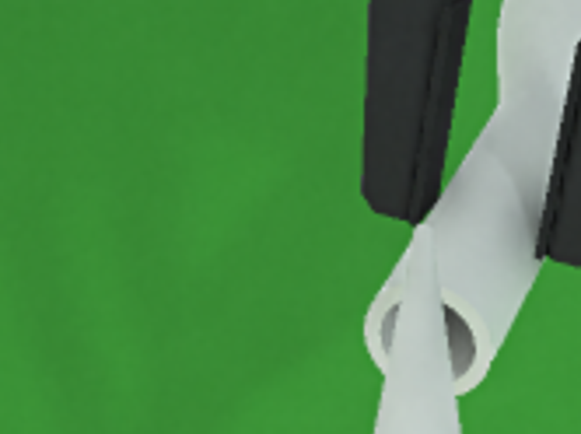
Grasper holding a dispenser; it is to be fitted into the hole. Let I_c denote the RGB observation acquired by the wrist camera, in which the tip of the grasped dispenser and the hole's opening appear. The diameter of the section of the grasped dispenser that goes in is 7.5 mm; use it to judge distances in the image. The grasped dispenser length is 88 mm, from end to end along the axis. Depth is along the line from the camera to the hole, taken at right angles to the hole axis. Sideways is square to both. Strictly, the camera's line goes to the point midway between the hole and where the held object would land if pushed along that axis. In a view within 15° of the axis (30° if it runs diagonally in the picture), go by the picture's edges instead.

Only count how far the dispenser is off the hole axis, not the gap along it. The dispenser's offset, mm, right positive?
-5 mm
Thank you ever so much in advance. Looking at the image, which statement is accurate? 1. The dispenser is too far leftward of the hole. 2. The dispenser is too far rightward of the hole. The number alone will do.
1
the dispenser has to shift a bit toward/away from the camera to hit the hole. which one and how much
away, 9 mm
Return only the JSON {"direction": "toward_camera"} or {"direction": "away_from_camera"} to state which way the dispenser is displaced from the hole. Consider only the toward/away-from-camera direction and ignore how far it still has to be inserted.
{"direction": "toward_camera"}
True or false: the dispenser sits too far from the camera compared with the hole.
False
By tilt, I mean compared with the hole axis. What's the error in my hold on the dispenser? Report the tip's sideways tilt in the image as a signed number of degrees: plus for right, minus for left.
-15.0°
